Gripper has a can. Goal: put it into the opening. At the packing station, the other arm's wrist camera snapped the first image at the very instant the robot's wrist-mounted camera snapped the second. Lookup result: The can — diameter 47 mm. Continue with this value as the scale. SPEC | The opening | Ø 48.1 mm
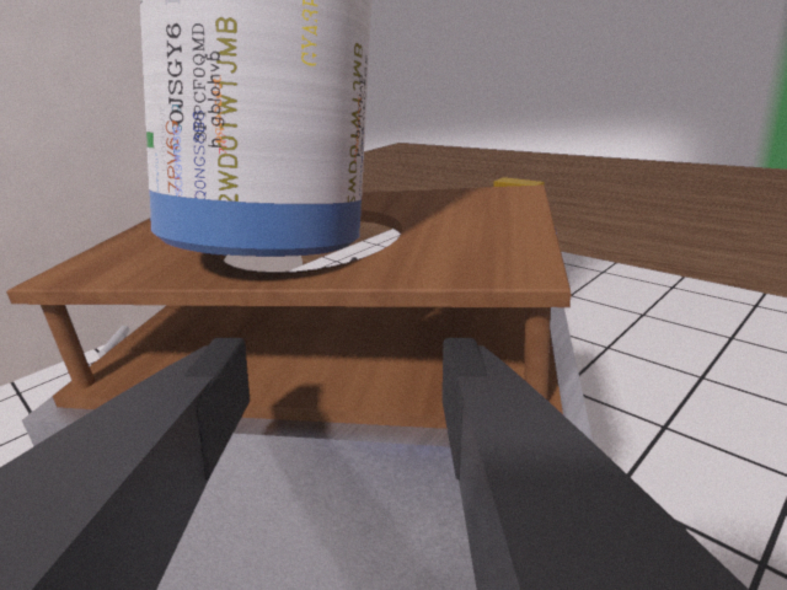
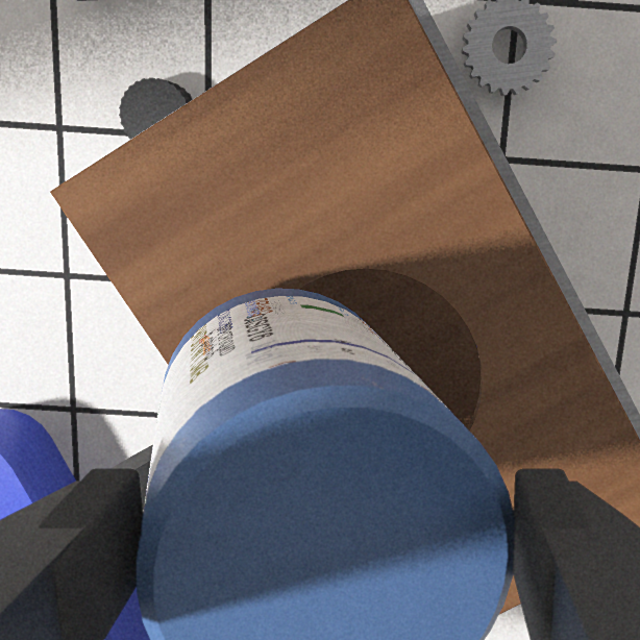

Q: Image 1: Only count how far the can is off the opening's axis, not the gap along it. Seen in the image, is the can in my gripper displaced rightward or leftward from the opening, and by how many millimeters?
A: Leftward, 13 mm

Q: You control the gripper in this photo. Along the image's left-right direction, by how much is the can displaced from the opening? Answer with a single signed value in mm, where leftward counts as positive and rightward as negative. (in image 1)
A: +13 mm

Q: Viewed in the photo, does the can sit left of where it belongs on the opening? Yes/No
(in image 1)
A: Yes

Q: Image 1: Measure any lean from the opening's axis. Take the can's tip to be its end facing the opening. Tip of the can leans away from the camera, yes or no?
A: No

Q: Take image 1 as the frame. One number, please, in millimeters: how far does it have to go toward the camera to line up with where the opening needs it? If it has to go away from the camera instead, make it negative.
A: -12 mm

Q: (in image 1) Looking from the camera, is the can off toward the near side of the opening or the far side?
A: Near side

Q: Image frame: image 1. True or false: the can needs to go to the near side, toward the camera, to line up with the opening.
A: False

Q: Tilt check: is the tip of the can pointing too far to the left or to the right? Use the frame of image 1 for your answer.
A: left
